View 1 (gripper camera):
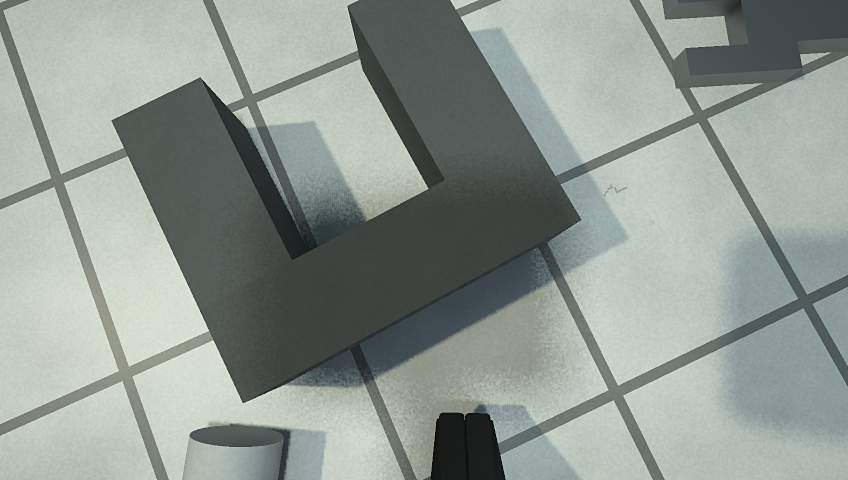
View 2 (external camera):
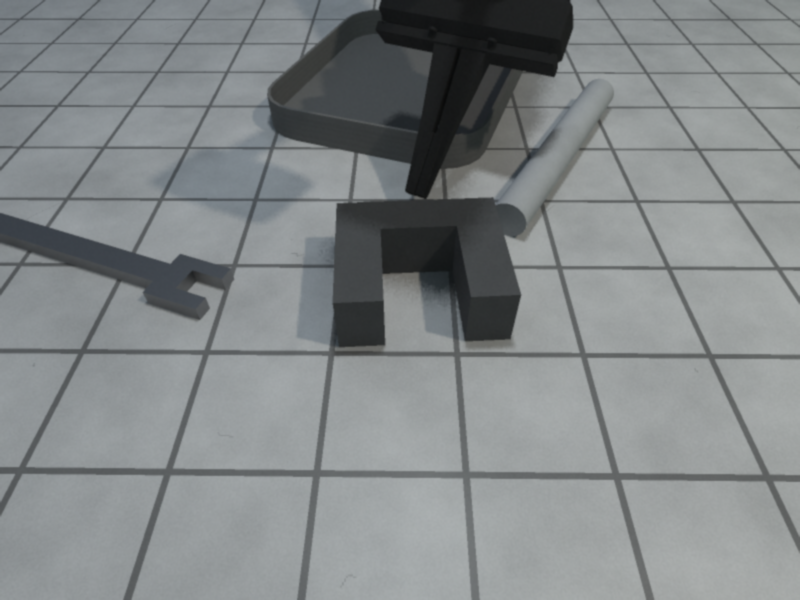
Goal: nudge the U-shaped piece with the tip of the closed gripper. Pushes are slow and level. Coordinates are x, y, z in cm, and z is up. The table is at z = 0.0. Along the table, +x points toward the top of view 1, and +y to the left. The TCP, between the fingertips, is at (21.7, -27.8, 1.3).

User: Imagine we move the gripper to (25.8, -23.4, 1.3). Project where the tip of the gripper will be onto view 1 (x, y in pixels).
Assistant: (285, 248)

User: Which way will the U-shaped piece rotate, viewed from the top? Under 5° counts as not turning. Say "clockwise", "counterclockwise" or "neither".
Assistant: clockwise

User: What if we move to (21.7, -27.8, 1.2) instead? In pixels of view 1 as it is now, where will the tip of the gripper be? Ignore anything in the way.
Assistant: (463, 420)
